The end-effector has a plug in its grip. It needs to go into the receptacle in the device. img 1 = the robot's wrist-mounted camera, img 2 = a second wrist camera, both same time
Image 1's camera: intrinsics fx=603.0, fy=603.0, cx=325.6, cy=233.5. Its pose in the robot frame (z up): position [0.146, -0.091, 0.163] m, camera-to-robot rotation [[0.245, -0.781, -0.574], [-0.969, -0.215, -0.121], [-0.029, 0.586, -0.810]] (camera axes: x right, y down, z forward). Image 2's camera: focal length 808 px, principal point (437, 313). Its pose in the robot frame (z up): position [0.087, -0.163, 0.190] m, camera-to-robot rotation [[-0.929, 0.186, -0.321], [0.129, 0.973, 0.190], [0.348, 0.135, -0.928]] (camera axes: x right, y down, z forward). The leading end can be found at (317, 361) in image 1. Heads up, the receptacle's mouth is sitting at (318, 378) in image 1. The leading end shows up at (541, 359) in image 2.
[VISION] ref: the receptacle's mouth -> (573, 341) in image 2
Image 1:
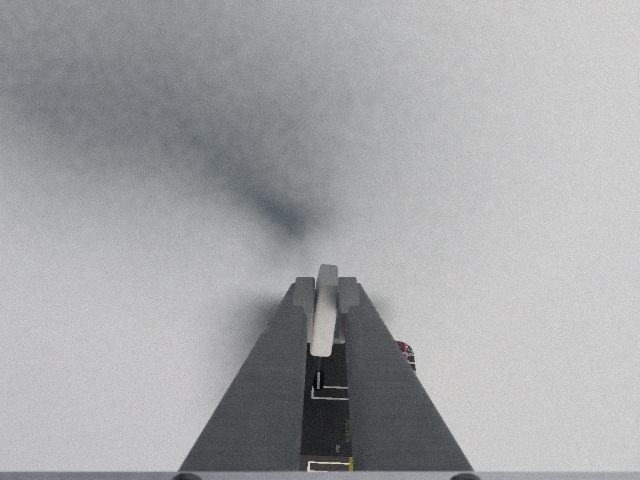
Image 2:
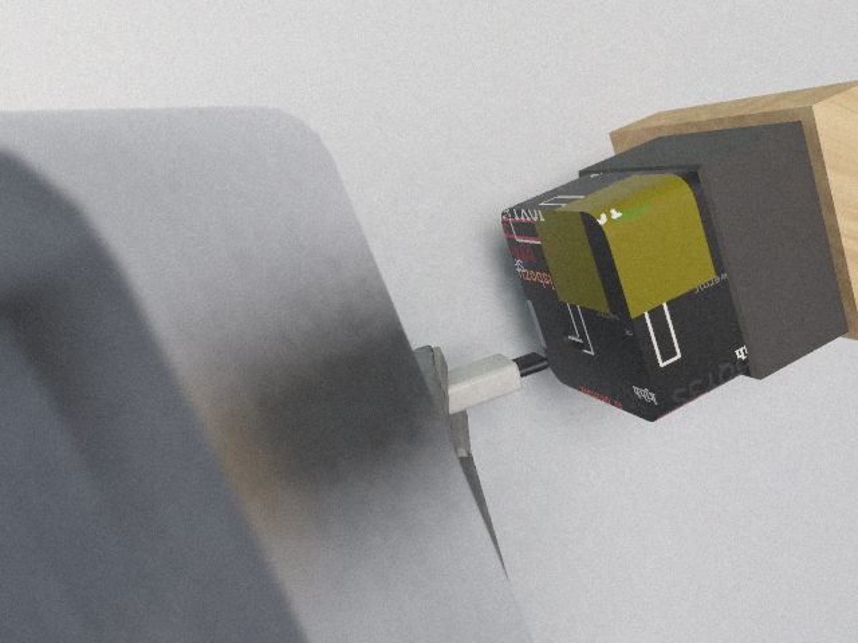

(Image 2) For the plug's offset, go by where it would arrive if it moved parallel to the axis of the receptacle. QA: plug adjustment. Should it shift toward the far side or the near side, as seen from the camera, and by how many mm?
Far side, 0.8 mm

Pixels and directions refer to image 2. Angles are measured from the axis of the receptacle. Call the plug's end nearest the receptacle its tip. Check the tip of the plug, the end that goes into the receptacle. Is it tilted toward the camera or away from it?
Toward the camera

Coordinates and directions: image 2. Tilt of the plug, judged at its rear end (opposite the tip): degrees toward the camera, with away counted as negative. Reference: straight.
-4°

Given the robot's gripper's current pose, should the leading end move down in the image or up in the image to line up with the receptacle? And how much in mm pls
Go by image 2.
up, 0.6 mm

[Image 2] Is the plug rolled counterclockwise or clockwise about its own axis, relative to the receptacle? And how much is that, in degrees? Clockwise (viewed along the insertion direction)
counterclockwise, 2 degrees

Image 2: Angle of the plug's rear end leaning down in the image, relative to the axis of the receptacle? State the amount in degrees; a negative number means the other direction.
-7

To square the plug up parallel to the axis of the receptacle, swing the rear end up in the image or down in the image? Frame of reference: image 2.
down
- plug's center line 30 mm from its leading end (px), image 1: (328, 276)
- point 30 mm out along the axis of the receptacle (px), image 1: (320, 305)
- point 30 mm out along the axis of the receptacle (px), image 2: (451, 401)
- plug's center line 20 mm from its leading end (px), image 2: (453, 390)
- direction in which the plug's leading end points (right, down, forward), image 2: [0.93, -0.31, 0.18]
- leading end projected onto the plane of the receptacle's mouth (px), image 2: (575, 343)
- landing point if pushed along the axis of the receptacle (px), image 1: (317, 381)
